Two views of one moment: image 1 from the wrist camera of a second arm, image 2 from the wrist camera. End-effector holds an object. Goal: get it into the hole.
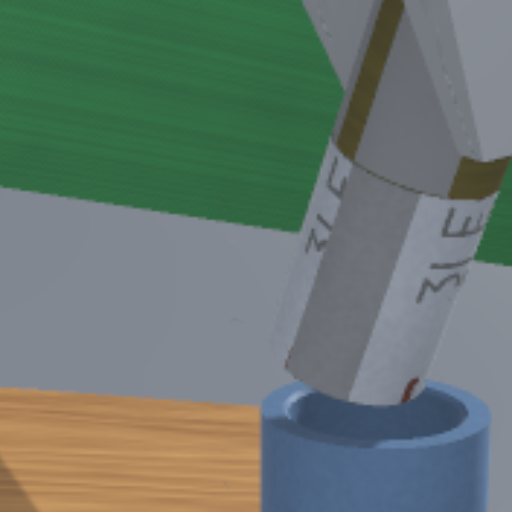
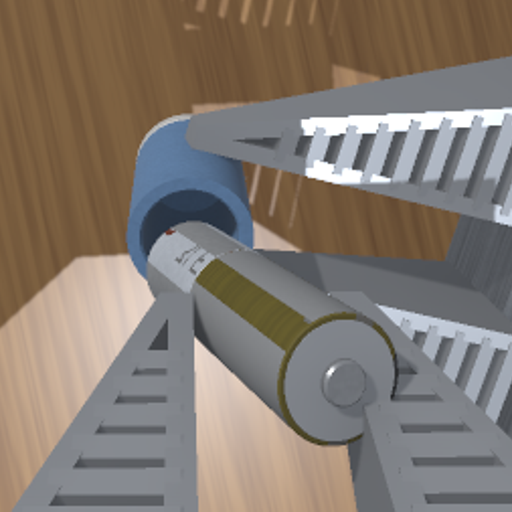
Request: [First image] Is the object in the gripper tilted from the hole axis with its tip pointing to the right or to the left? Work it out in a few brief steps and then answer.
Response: Tip at x=345, y=359
20 mm back along its center line: x=416, y=158
If it were straight, that would be at x=349, y=133
The difference has a component of 66.2 px to the right
At about 12.11 px/mm, that's 66.2 / 12.11 = 5.5 mm
Its back end leans asin(5.5 / 20) = 16° that way, so its tip points to the left
Answer: Left
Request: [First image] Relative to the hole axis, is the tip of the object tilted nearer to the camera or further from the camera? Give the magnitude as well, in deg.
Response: Further, 14°
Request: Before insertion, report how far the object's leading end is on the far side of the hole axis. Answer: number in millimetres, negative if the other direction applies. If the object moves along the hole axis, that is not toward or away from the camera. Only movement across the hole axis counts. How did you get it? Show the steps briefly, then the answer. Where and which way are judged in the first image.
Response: The first image: tip at x=345, y=359, hole at x=375, y=408
The second image: tip at x=190, y=267, hole at x=190, y=238
Let g be the gap along the axis, d the offset away from the first image's camera, and s the offset to the right in the first image
s ≈ -2.7 mm
In the first image it looks 4.1 mm out along the axis: 0.95 g + 0.32 d = 4.1
In the second image it looks -0.2 mm across the axis (right is positive): -0.93 d + 0.36 s = -0.2
Solving: g = 4.6 mm, d = -0.8 mm
Answer: -0.8
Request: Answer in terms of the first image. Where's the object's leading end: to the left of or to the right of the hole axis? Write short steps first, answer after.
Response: Tip at x=345, y=359, hole at x=375, y=408
Gap along the axis ≈ 4.6 mm
Pushed straight in, it lands at x=344, y=410
Its miss has a component of 30.5 px to the left
Scale that way ≈ 11.43 px/mm
Offset = 30.5 / 11.43 = 2.7 mm
Answer: Left
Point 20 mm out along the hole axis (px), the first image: x=380, y=185
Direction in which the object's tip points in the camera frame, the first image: [-0.26, 0.87, 0.41]
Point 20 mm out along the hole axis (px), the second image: x=192, y=297
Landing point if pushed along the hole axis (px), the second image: x=189, y=254
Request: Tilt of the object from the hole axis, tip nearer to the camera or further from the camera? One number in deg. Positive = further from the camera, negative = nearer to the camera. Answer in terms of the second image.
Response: 10
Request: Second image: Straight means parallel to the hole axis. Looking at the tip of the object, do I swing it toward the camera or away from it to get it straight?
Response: Toward
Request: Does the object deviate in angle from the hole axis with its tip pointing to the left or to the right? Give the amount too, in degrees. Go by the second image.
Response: Left, 18°
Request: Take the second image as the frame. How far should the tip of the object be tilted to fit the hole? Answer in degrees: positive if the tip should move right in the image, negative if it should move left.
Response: +18°
